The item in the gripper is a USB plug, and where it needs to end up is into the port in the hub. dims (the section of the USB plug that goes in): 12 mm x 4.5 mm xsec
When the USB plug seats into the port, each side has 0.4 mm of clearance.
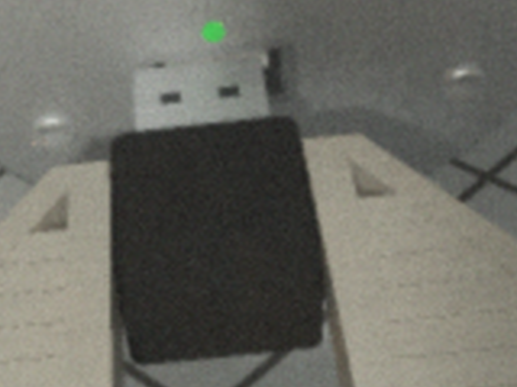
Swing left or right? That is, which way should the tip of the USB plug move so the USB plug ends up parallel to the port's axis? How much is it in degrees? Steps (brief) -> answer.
Tip at (198, 81)
30 mm back along its center line: (220, 291)
If it were straight, that would be at (222, 301)
The difference has a component of 0.9 px left
At about 12.98 px/mm, that's 0.9 / 12.98 = 0.1 mm
Its back end leans asin(0.1 / 30) = 0° that way
=> 0 degrees

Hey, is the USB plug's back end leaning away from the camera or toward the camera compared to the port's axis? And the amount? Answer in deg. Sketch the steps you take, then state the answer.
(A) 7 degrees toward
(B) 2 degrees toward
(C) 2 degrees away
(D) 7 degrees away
Tip at (198, 81)
30 mm back along its center line: (220, 291)
If it were straight, that would be at (222, 301)
The difference has a component of 10.3 px toward the camera
At about 9.46 px/mm, that's 10.3 / 9.46 = 1.1 mm
Its back end leans asin(1.1 / 30) = 2° that way, so its tip points away from the camera
=> B

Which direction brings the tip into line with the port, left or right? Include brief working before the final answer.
Tip at (198, 81), port at (218, 78)
Gap along the axis ≈ 0.2 mm
Pushed straight in, it lands at (198, 80)
Its miss has a component of 20.2 px left
Scale that way ≈ 10.59 px/mm
Offset = 20.2 / 10.59 = 1.9 mm
=> right
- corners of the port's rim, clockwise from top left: (148, 64), (284, 47), (287, 93), (154, 109)
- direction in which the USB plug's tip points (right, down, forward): [-0.03, -0.56, 0.83]
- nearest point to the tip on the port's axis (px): (218, 80)
